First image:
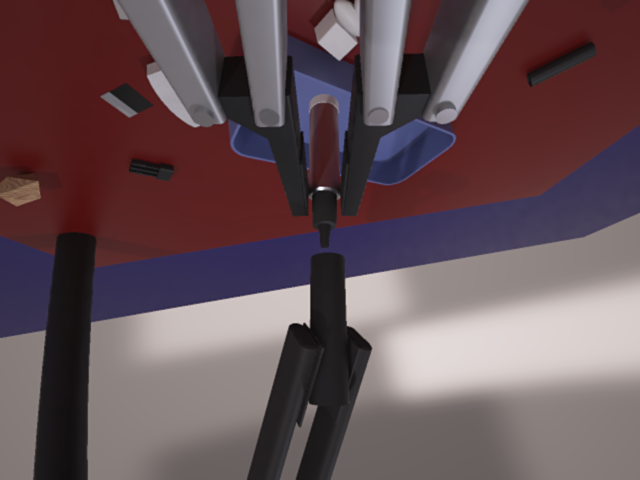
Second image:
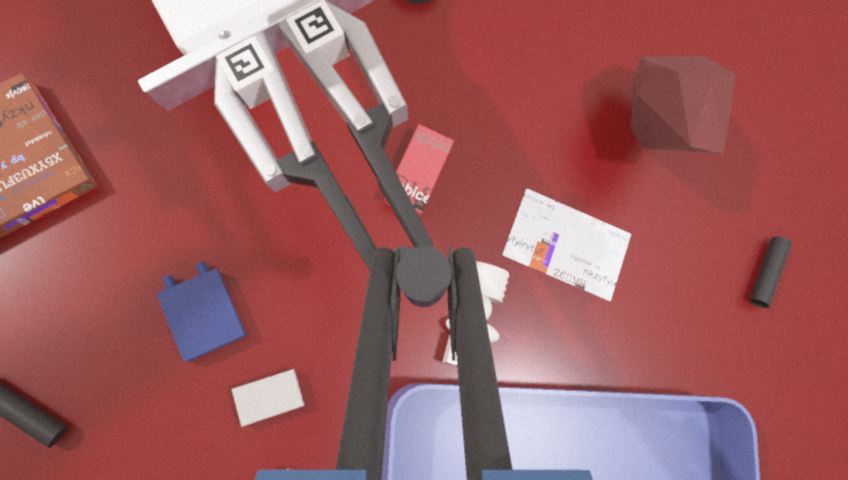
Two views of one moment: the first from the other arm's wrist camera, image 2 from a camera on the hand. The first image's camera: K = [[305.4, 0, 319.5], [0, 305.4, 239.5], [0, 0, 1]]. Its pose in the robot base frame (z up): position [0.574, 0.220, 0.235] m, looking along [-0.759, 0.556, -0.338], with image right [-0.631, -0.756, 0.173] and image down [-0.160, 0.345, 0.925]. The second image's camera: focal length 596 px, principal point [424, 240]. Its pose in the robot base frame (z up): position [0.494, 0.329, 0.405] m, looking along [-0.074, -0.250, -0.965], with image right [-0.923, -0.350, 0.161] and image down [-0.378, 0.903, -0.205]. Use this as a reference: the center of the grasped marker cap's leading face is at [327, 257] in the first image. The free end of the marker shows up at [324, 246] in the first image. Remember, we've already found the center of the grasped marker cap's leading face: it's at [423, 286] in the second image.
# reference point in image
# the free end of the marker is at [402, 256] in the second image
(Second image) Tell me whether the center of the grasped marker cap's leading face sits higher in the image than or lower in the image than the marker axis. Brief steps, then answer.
Leading end at [423, 286], marker at [402, 256]
Gap along the axis ≈ 0.2 mm
Pushed straight on, it lands at [423, 286]
Its miss has a component of 30.8 px toward the bottom of the picture
Scale that way ≈ 2.83 px/mm
Offset = 30.8 / 2.83 = 10.9 mm
Answer: Lower
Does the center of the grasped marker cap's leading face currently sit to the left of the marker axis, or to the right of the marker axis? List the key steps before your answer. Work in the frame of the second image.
Leading end at [423, 286], marker at [402, 256]
Gap along the axis ≈ 0.2 mm
Pushed straight on, it lands at [423, 286]
Its miss has a component of 21.5 px to the right
Scale that way ≈ 2.84 px/mm
Offset = 21.5 / 2.84 = 7.6 mm
Answer: Right
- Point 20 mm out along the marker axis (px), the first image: [325, 299]
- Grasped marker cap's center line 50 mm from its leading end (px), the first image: [328, 389]
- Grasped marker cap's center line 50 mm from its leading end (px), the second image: [423, 274]
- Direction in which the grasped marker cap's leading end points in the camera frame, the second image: [0.00, 0.14, 0.99]
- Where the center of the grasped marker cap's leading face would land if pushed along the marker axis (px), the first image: [327, 257]
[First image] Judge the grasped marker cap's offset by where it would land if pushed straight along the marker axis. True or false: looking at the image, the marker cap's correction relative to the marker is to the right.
False
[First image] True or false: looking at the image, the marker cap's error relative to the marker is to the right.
True
